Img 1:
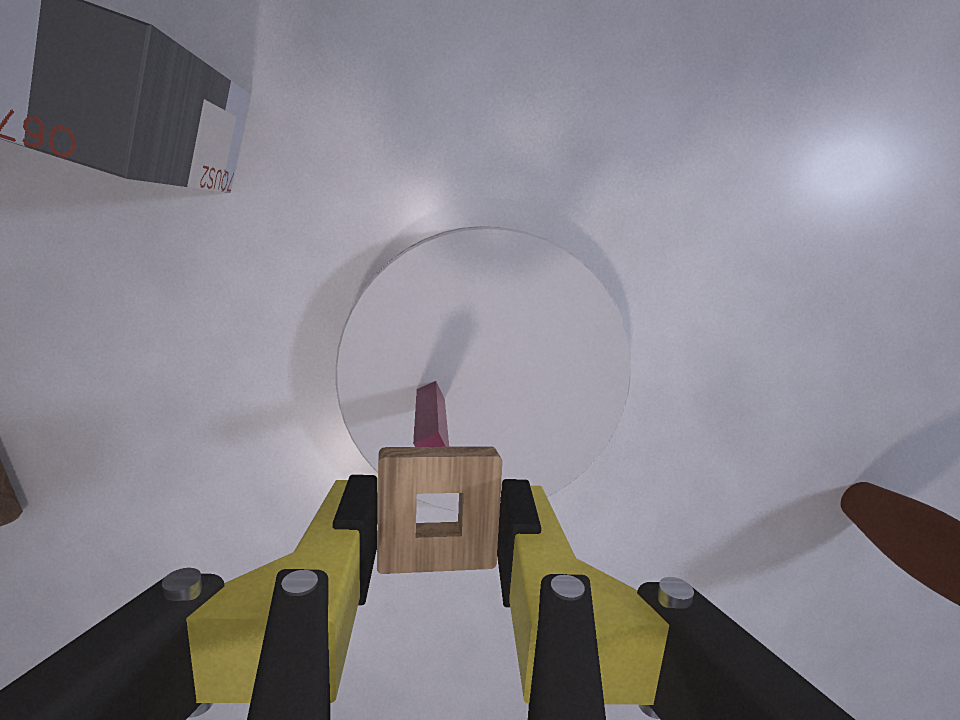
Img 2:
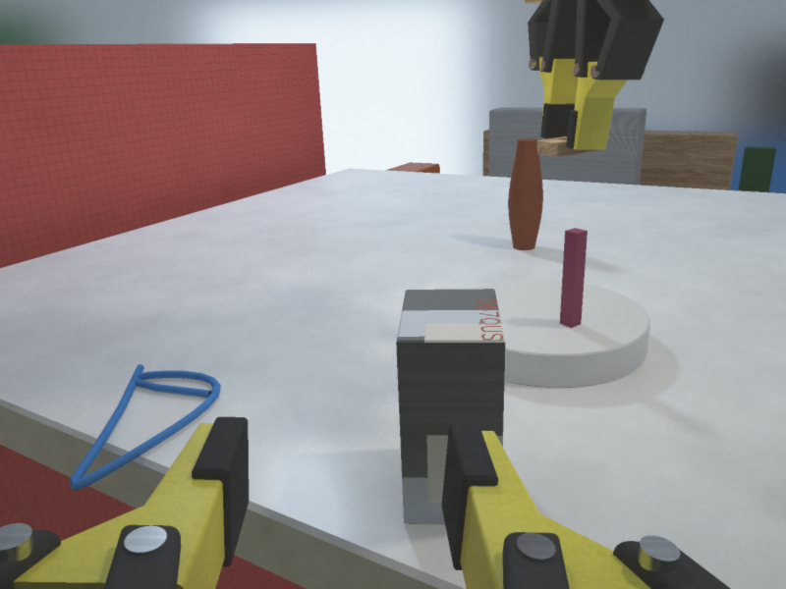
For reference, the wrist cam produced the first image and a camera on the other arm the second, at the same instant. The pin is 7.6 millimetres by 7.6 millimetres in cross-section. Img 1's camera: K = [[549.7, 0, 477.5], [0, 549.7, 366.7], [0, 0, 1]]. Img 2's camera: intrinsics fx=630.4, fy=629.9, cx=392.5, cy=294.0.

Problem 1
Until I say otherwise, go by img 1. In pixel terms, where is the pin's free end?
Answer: [431, 449]
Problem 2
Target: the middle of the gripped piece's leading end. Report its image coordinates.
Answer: [436, 501]
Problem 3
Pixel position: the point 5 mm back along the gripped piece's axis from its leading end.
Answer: [439, 512]
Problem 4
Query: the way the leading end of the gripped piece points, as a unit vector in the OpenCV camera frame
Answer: [-0.16, -0.18, 0.97]
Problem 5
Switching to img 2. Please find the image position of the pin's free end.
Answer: [576, 230]
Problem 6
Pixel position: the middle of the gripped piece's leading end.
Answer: [570, 152]
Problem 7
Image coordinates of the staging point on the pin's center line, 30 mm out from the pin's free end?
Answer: [580, 168]
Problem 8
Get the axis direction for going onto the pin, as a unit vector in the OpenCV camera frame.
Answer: [0.04, 0.94, 0.35]
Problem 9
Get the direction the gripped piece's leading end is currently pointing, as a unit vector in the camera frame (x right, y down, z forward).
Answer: [0.13, 0.95, 0.30]
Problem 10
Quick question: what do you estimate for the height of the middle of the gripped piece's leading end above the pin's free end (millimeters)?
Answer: 38 mm
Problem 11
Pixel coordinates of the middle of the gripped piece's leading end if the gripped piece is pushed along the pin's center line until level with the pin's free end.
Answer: [565, 231]
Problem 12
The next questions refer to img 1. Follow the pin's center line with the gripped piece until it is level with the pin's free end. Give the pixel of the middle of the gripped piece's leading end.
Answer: [434, 432]
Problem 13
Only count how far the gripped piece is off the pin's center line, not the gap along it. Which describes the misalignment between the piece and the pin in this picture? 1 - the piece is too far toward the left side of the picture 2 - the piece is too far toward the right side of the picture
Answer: 2
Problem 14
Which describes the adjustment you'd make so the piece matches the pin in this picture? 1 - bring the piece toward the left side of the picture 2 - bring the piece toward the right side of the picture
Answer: 1
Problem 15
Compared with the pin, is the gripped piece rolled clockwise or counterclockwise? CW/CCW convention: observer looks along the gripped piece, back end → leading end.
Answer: Clockwise
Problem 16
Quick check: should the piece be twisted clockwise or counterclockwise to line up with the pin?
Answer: counterclockwise
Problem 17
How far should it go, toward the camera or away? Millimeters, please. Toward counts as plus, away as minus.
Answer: -5 mm
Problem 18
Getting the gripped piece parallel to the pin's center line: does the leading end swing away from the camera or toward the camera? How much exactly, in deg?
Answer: Toward, 4°
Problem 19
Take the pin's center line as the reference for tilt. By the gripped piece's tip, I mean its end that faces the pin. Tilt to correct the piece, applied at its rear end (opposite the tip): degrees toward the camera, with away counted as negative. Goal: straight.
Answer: -4°
